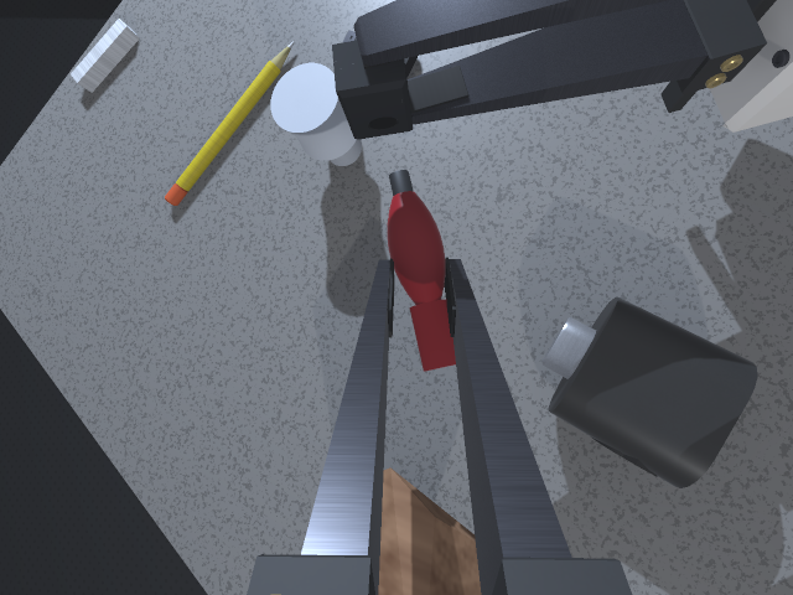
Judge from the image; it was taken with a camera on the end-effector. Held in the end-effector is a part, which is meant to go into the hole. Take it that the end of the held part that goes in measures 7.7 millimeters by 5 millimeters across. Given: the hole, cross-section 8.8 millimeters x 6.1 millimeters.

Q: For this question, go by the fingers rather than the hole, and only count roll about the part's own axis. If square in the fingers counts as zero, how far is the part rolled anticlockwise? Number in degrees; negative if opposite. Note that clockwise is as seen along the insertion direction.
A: +1

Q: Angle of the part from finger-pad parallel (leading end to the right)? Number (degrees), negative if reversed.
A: -12

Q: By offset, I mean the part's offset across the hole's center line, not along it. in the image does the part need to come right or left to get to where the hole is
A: left

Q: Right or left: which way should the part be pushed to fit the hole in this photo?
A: It should be pushed to the left.

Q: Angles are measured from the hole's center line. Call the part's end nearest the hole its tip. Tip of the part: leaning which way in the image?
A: Left

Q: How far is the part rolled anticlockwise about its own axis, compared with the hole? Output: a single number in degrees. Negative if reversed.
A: -4

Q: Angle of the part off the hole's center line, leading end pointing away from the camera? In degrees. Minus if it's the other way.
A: 0

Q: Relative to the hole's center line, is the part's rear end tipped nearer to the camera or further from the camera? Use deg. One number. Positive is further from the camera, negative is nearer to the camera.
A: 0

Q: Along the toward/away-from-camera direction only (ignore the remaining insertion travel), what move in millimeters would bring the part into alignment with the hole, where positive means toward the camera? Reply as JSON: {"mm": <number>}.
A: {"mm": 30.9}

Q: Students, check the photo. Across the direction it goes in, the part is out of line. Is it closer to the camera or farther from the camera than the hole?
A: Farther

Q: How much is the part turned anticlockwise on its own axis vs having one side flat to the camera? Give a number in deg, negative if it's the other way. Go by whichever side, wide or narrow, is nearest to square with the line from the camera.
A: -4
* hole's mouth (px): [383, 123]
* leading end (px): [398, 173]
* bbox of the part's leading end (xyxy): [388, 169, 408, 177]
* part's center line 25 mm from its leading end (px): [413, 235]
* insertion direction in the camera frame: [-0.10, -0.98, 0.19]
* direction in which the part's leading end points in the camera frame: [-0.21, -0.96, 0.20]
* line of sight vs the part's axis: 63 degrees

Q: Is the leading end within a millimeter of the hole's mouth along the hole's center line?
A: yes
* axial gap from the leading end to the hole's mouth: 0.9 mm
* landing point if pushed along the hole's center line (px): [398, 171]
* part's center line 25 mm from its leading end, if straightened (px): [405, 236]
